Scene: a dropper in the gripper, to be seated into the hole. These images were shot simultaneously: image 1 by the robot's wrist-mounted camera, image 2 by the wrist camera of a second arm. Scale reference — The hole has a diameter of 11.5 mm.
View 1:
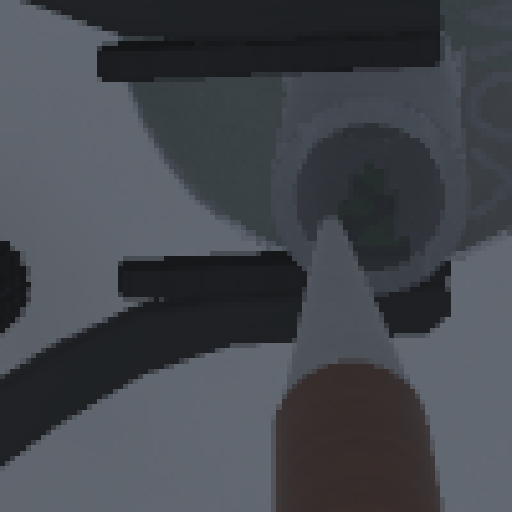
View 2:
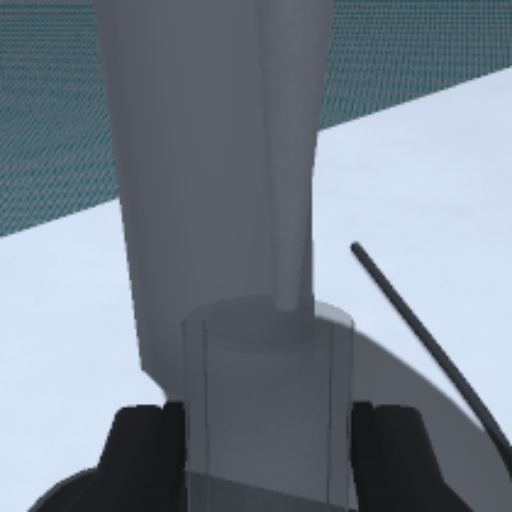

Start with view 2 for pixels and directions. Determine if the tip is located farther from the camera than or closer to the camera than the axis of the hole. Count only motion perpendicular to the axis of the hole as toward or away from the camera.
closer

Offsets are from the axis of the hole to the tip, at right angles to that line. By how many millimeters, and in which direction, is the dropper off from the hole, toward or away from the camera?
3.0 mm toward the camera

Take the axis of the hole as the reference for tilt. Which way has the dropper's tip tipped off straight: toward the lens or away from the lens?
Toward the lens, by 2.8°.
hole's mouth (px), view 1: (369, 198)
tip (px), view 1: (330, 228)
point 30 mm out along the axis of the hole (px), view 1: (367, 322)
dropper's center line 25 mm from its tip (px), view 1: (342, 341)
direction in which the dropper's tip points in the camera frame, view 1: [-0.06, -0.48, 0.88]
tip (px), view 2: (285, 307)
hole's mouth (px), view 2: (268, 322)
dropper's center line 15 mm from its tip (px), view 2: (291, 128)
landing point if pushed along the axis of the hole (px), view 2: (285, 334)
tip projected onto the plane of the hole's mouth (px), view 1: (331, 219)

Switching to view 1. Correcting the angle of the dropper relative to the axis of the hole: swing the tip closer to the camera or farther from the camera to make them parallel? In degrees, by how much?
1.0° farther

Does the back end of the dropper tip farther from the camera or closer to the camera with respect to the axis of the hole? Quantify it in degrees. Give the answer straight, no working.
1.0° farther
